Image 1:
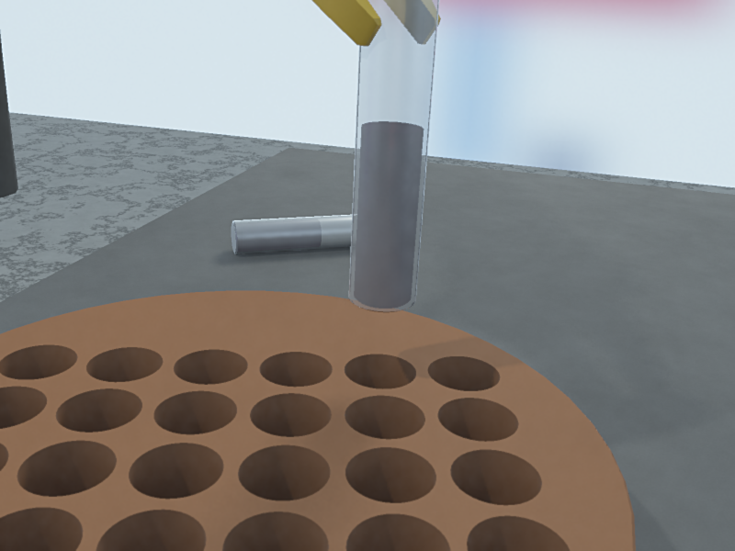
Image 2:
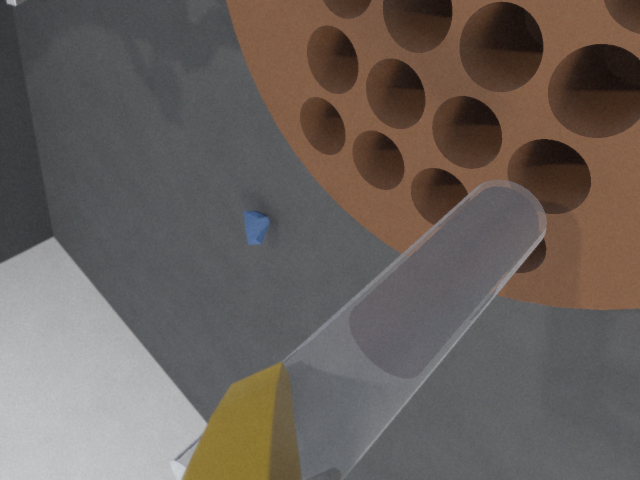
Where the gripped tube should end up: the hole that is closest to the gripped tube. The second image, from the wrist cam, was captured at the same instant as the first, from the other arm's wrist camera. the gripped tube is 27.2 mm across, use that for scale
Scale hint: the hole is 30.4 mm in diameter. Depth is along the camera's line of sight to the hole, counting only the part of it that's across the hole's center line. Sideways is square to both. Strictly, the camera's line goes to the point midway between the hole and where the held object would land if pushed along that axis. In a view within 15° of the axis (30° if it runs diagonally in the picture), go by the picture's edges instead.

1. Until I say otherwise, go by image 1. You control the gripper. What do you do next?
It's lined up and straight, so slide it straight in.
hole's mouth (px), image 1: [380, 370]
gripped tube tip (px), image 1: [382, 299]
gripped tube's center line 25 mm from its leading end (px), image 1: [385, 241]
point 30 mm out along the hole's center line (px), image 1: [384, 305]
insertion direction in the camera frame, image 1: [-0.05, 0.93, 0.37]
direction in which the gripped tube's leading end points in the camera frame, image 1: [-0.05, 0.93, 0.37]
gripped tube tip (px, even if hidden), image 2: [506, 215]
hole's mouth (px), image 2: [547, 177]
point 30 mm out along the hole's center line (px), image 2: [511, 215]
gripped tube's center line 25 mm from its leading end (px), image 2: [469, 253]
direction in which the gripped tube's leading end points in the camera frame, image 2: [0.66, -0.49, 0.57]
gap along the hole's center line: 32.8 mm
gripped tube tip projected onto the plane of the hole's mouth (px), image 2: [546, 174]
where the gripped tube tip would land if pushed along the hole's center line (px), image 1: [377, 371]
